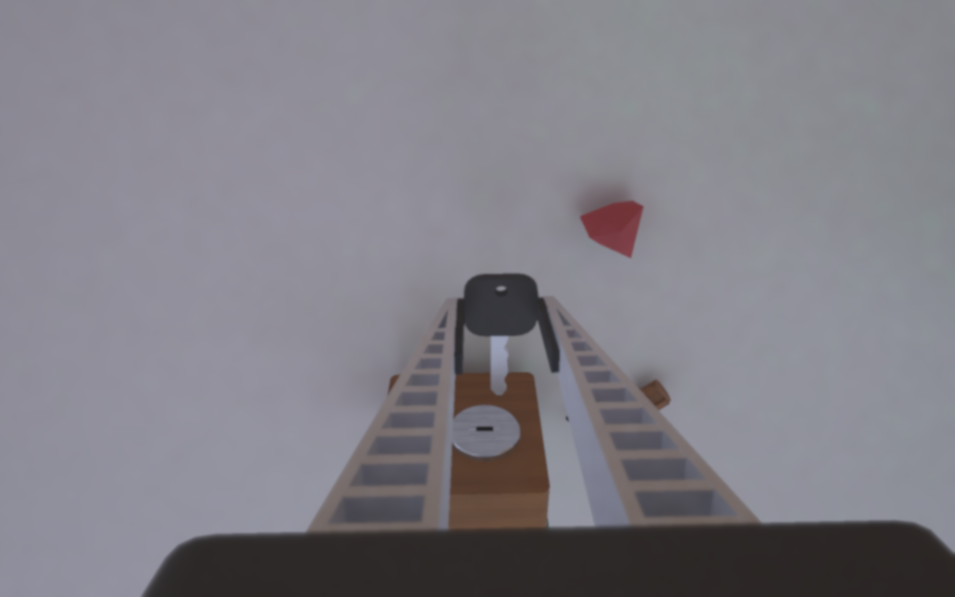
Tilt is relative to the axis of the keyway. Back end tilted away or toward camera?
toward

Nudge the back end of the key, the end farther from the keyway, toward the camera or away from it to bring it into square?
Away from it

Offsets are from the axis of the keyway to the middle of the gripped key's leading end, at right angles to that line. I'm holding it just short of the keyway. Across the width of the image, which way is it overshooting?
To the right.

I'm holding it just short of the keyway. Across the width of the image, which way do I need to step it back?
To the left.
